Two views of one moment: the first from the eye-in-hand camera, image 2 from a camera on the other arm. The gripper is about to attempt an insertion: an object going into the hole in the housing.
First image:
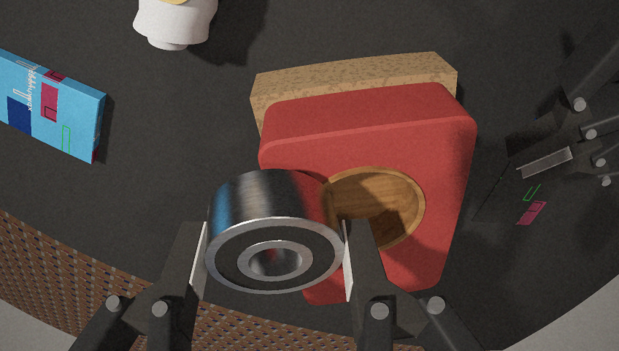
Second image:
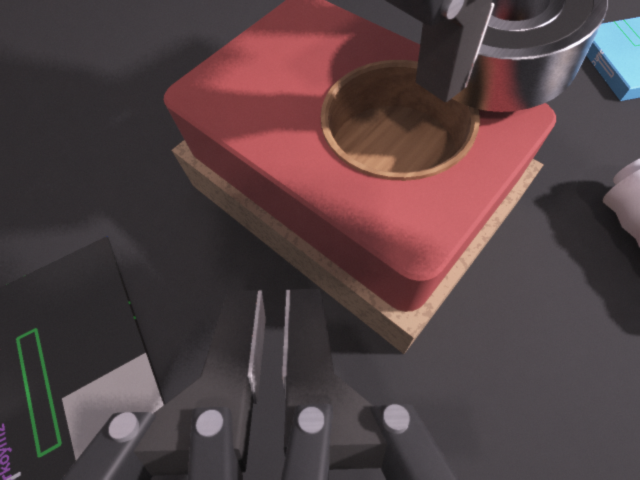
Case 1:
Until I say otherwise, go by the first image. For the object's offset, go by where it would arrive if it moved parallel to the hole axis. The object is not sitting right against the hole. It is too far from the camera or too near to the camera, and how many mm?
Too near to the camera, by 12 mm.
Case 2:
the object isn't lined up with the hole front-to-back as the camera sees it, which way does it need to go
back, away from the camera
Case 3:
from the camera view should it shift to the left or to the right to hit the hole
to the right
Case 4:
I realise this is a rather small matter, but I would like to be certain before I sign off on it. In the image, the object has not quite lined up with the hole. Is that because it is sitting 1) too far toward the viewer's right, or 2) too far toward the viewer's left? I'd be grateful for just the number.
2
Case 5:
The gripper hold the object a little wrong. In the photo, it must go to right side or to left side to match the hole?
Right side
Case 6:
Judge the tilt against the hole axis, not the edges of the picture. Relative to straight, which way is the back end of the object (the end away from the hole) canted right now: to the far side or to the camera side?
Far side
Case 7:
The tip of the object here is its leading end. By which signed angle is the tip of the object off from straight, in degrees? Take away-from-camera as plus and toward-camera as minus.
-3.5°
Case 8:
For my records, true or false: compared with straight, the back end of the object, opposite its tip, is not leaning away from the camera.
False
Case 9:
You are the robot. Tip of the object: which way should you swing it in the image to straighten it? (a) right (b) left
a
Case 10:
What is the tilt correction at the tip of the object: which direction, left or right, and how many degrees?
Right, 5.8°
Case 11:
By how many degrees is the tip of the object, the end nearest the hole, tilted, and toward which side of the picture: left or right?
5.8° to the left
